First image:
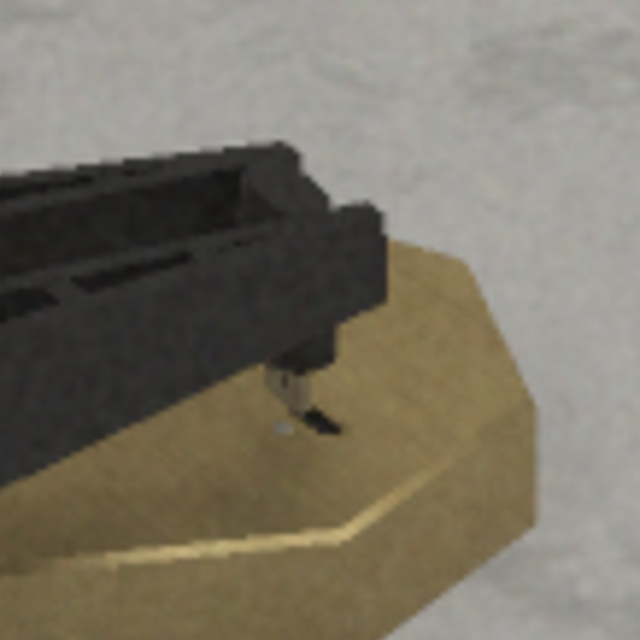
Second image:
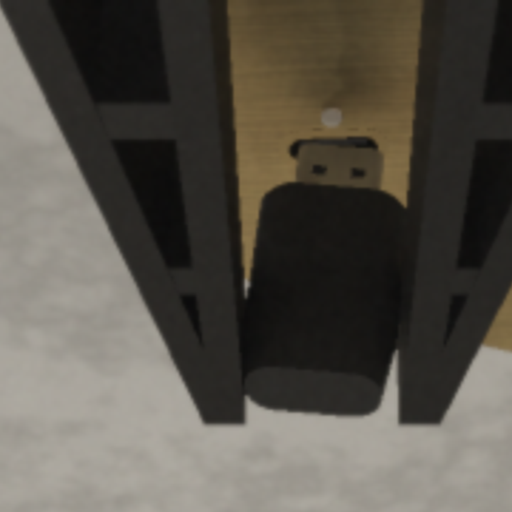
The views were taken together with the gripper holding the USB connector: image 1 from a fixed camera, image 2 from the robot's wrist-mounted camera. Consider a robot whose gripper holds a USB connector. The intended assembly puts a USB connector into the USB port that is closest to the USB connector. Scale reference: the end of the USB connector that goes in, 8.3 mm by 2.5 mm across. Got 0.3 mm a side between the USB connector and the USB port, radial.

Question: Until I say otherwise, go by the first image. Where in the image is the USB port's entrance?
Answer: [315, 419]
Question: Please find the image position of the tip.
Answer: [287, 396]
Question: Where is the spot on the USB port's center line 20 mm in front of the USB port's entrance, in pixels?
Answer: [310, 258]
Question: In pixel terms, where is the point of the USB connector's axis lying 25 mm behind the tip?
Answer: [286, 204]
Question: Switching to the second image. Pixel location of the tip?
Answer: [341, 154]
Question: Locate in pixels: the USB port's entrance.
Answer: [333, 148]
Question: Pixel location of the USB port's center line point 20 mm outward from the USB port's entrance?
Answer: [334, 320]
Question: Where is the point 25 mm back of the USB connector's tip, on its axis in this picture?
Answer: [315, 372]
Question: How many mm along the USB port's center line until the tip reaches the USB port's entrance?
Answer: 3.4 mm
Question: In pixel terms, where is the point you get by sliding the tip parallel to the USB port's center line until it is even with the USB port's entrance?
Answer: [341, 125]
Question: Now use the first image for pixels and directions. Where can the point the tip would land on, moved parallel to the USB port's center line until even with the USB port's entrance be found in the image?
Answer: [287, 423]
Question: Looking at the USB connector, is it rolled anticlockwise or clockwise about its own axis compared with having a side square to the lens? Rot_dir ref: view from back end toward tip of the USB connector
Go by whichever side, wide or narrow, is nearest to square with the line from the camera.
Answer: anticlockwise
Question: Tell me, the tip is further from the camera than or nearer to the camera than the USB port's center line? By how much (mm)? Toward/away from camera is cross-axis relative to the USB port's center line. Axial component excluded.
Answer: nearer, 0.8 mm
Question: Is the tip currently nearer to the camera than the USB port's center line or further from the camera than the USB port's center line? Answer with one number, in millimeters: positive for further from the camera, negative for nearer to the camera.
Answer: -0.8
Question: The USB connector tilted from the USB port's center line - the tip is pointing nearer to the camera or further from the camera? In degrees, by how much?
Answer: further, 6.0°
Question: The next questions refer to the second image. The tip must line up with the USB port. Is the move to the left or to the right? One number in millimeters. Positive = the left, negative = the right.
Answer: +0.8
